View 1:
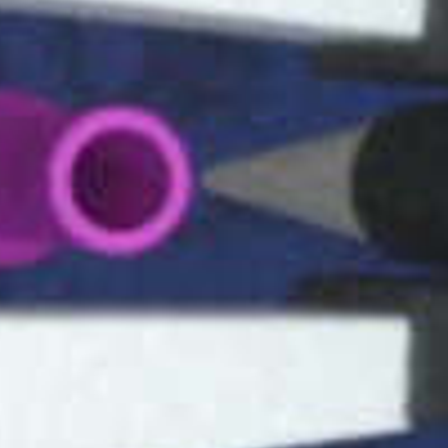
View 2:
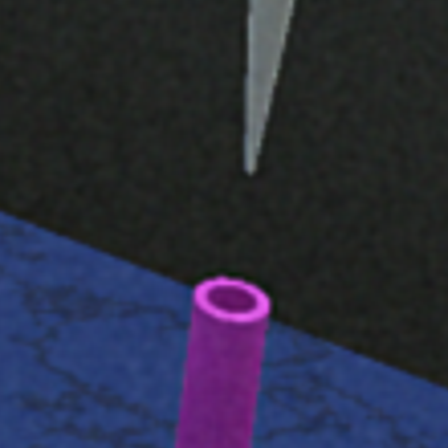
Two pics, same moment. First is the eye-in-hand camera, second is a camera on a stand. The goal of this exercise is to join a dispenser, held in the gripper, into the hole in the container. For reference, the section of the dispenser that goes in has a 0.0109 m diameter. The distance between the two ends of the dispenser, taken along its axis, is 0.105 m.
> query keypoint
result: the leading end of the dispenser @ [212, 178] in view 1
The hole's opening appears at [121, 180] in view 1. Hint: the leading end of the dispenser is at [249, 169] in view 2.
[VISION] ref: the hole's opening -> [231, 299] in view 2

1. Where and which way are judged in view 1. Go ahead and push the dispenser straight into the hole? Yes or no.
Yes. It's lined up and straight, so push it straight in.
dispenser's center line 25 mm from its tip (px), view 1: [300, 181]
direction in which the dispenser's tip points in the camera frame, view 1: [-0.38, 0.04, 0.92]
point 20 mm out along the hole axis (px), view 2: [241, 221]
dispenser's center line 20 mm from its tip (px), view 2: [259, 89]
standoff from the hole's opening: 33.3 mm
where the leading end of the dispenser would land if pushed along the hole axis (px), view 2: [232, 300]
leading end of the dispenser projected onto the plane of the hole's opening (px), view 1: [121, 177]
